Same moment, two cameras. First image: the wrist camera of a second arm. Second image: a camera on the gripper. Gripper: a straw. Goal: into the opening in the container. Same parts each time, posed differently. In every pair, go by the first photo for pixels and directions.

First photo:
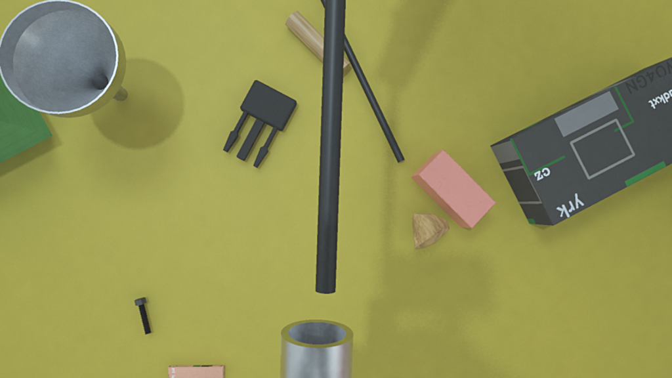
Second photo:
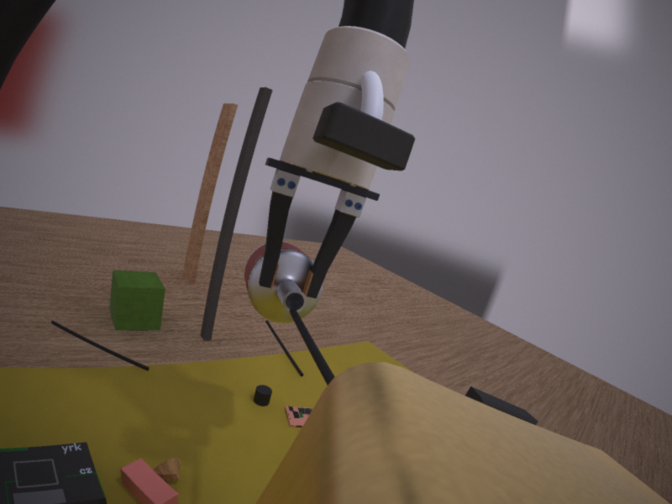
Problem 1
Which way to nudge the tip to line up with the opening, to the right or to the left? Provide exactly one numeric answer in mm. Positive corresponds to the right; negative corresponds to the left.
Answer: -1.8

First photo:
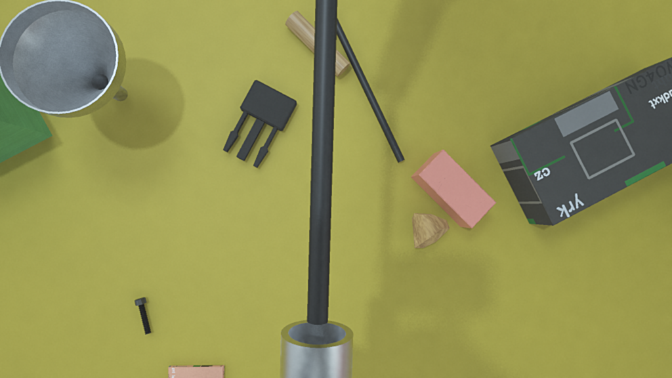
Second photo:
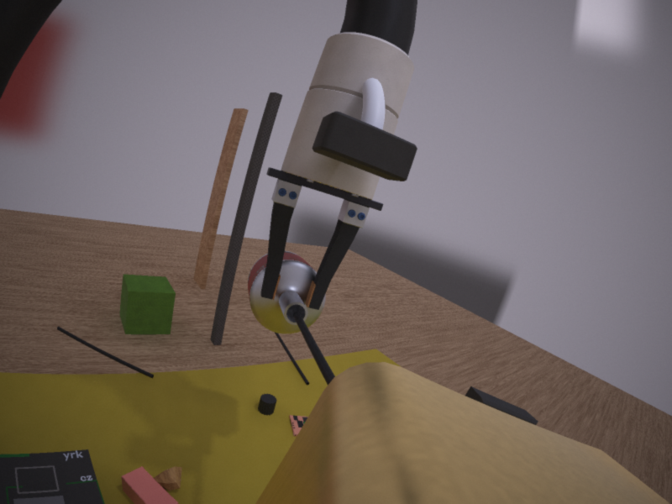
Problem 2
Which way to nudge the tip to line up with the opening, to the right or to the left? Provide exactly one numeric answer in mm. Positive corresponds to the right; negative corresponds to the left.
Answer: 0.0

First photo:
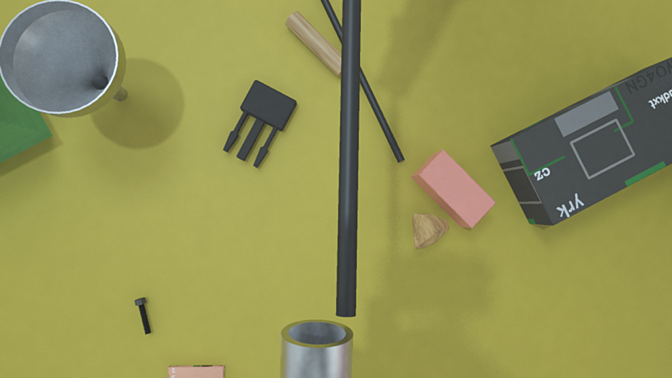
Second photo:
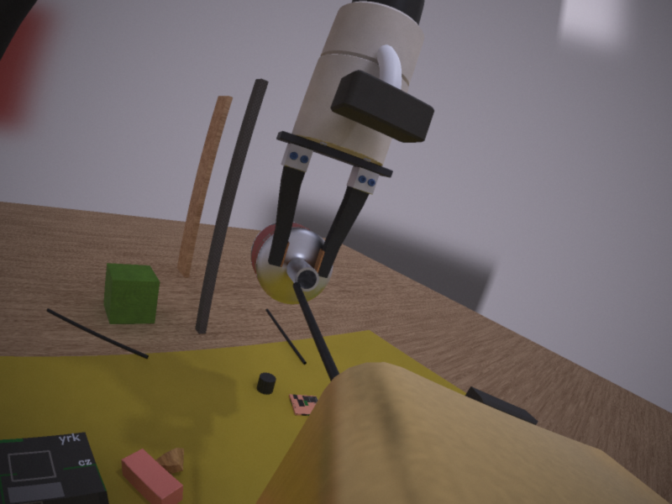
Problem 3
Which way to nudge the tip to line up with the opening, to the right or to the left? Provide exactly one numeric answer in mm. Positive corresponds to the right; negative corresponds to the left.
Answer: -7.0

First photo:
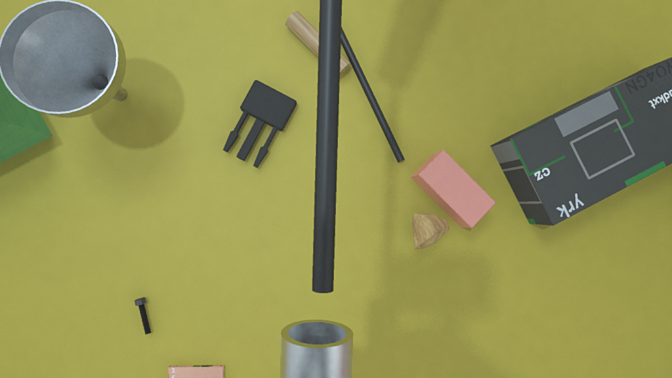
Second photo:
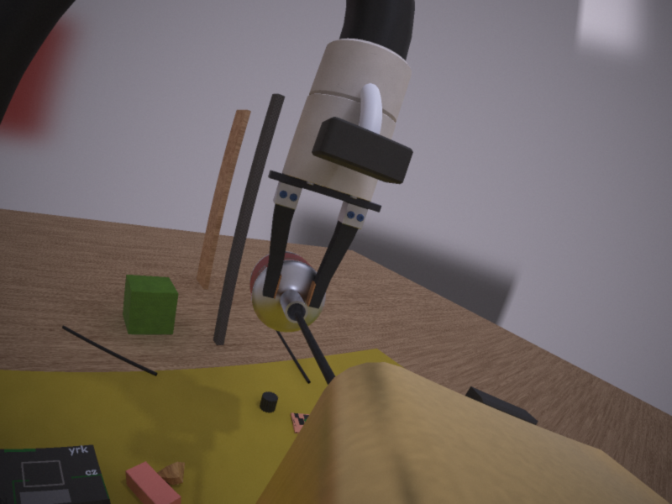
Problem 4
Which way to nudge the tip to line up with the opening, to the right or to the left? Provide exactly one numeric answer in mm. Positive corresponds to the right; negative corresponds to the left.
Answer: -1.0

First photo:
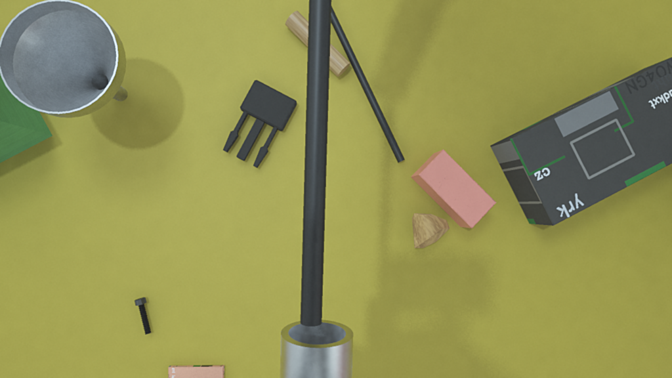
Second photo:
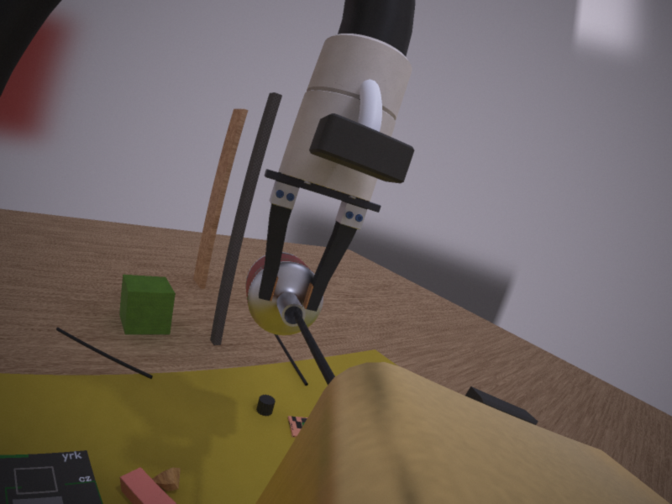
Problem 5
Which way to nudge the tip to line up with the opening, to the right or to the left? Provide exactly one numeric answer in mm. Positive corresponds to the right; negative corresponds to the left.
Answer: 1.5

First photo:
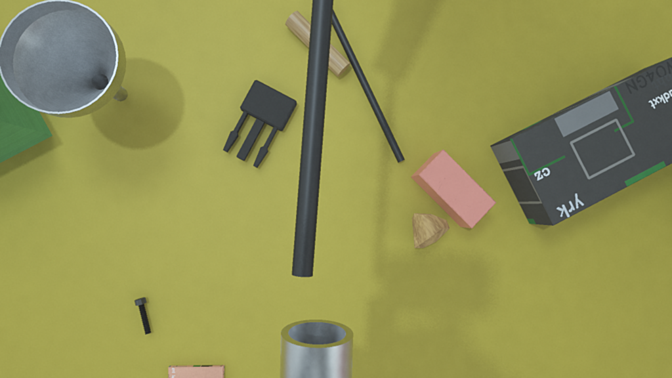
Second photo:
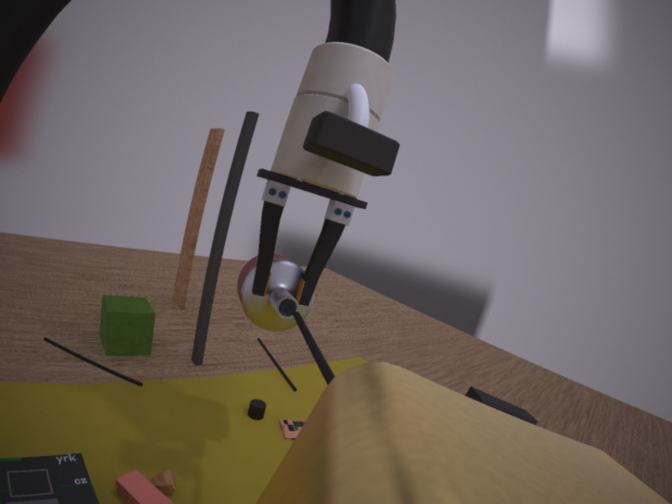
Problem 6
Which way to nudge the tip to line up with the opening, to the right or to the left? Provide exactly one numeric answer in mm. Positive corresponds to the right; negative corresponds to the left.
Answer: 4.0
